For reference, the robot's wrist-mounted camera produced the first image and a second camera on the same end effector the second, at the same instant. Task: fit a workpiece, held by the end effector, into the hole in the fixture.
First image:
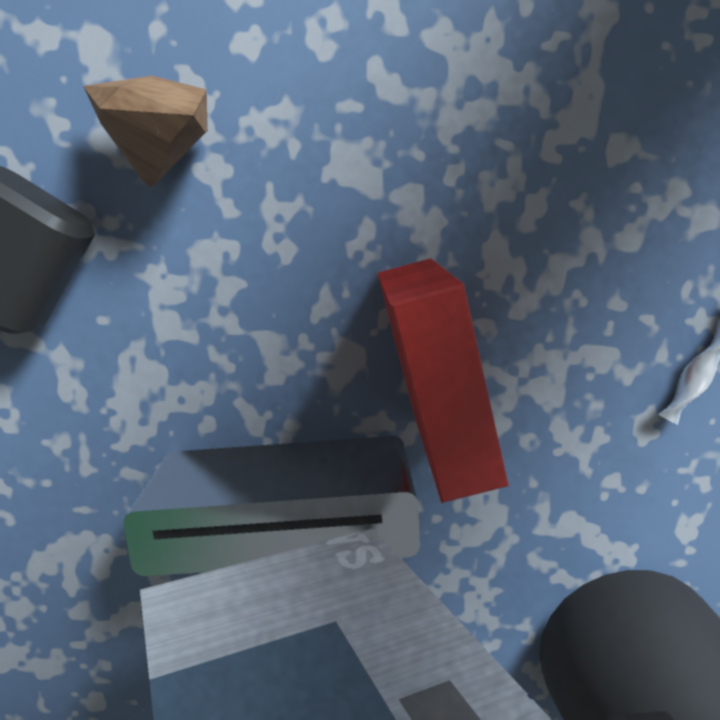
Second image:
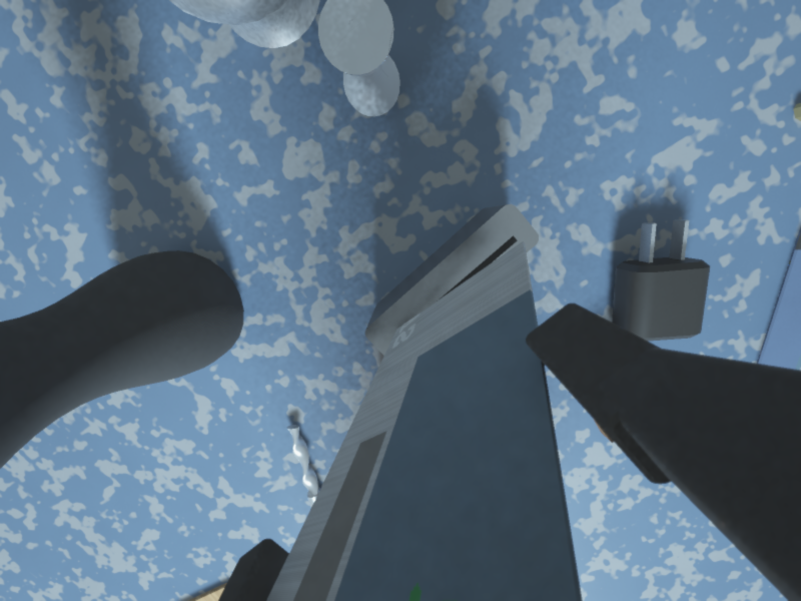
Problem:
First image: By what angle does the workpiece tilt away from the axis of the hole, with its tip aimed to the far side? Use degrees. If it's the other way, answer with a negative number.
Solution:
9

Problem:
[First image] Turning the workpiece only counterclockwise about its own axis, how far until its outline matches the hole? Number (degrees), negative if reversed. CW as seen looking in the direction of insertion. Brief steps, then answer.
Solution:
Across its tip, its midline runs from (147,589) to (367,531)
Matched to the hole, that would run from (147,589) to (367,531)
So it's rolled about 0°
Answer: 0

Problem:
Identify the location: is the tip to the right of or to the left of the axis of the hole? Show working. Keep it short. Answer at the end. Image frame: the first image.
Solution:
Tip at (264,558), hole at (267,527)
Gap along the axis ≈ 9.6 mm
Pushed straight in, it lands at (269,536)
Its miss has a component of 3.1 px right
Scale that way ≈ 4.14 px/mm
Offset = 3.1 / 4.14 = 0.7 mm
Answer: Right

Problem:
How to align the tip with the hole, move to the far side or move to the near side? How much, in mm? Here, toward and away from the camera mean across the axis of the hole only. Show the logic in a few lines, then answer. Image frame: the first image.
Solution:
The first image: tip at (264,558), hole at (267,527)
The second image: tip at (452,291), hole at (454,290)
Let g be the gap along the axis, d the offset away from the first image's camera, and s the offset to the right in the first image
s ≈ 0.7 mm
In the first image it looks 6.9 mm out along the axis: 0.51 g + 0.86 d = 6.9
In the second image it looks 0.0 mm out along the axis: 0.25 g - 0.96 d - 0.09 s = 0.0
Solving: g = 9.5 mm, d = 2.4 mm
Answer: Near side, 2.4 mm
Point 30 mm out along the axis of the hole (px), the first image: (249,606)
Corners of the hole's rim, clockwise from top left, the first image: (152,530), (382,514), (382,523), (153,539)
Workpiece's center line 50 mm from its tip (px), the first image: (338,706)
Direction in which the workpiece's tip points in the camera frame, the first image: [-0.37, -0.17, 0.91]
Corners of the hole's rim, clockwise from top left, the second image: (395,336), (513,235), (517,240), (400,340)
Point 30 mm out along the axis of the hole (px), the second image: (467,314)
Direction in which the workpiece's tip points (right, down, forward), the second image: [0.26, -0.49, 0.83]
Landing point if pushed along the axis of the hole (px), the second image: (449,285)

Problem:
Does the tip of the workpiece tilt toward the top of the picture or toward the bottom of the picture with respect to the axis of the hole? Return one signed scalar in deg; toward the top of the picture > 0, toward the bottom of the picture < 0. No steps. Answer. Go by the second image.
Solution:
16

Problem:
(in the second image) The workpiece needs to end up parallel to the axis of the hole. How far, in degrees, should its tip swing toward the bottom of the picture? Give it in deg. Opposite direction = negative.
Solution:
16

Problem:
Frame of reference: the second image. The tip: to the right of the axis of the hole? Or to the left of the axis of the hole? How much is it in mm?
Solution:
Left, 1.7 mm
